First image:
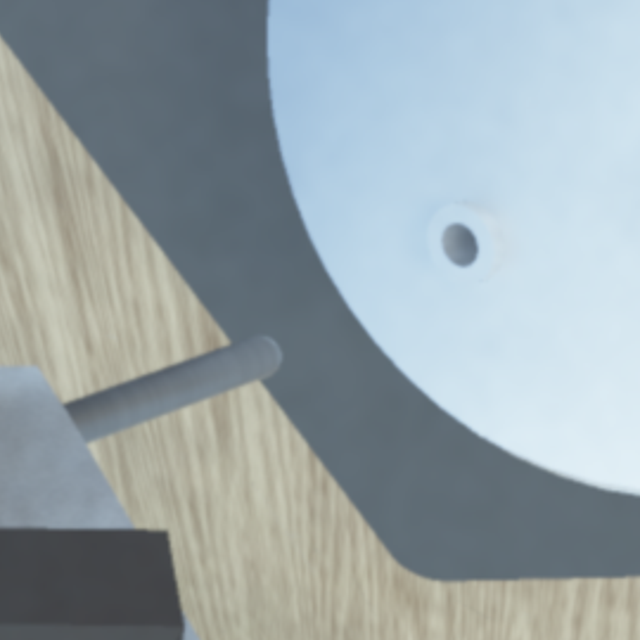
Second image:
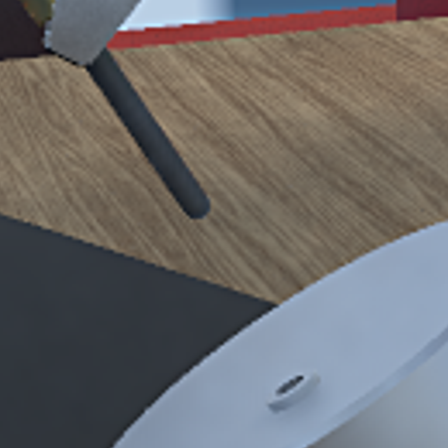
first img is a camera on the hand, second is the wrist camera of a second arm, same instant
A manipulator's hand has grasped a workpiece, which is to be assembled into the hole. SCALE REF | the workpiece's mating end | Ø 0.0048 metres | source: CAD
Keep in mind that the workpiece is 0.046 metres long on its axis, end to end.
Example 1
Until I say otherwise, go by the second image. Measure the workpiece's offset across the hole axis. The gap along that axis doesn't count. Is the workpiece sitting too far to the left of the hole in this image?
No
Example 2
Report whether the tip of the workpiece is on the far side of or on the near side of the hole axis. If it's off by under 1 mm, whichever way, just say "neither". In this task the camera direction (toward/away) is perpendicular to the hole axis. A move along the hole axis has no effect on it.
near side
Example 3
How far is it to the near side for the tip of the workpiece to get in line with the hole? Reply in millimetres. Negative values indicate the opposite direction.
-2
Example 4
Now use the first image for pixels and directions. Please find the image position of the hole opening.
[459, 245]
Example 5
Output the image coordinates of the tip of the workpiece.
[274, 351]
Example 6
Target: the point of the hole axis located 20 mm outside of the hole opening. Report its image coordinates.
[337, 286]
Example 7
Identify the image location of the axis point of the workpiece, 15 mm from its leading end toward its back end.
[166, 390]
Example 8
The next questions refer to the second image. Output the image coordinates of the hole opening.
[289, 385]
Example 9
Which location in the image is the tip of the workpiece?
[204, 216]
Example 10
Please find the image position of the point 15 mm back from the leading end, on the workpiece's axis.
[152, 140]
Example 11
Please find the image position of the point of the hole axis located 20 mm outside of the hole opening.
[225, 291]
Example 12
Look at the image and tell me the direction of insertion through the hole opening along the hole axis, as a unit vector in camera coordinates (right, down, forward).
[0.54, 0.79, 0.30]
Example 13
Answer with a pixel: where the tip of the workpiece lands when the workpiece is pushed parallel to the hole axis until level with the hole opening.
[311, 374]
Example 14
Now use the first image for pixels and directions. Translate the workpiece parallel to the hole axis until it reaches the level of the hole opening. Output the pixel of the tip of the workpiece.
[481, 276]
